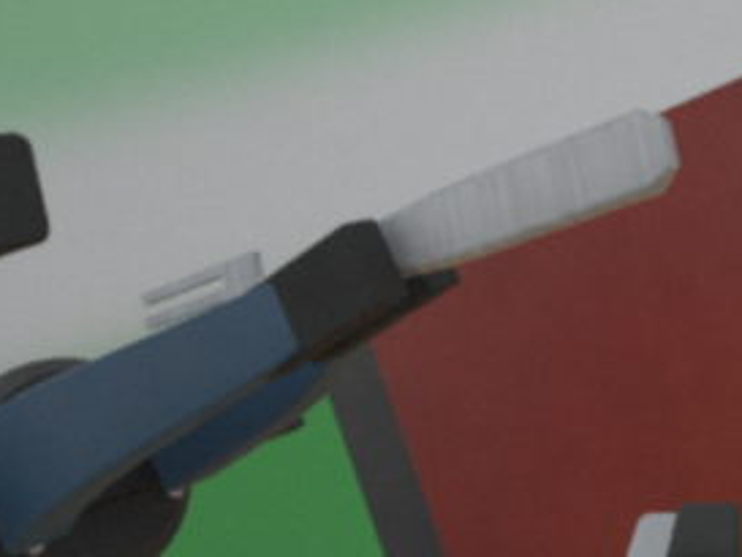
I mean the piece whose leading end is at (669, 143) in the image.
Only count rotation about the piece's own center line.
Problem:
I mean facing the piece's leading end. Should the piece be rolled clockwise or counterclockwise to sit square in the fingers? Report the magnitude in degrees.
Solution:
Counterclockwise, 9°
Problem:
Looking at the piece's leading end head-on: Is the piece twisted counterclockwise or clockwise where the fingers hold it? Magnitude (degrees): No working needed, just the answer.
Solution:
Clockwise, 9°
